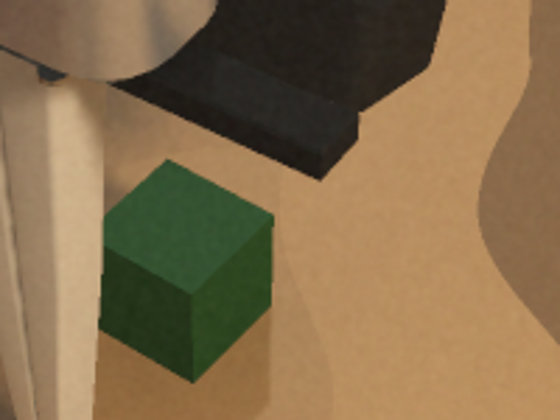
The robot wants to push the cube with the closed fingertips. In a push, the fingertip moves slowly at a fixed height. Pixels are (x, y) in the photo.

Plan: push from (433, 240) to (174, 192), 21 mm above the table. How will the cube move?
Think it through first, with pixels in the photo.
In the photo, it goes mostly left.
The center of mass is at (180, 270). Projected to the push's height, it's at (179, 248).
The push's line passes above the center of mass.
Pushing left, above the center of mass, turns it counterclockwise.
Answer: It slides, and turns counterclockwise by about 15° (seen from above).
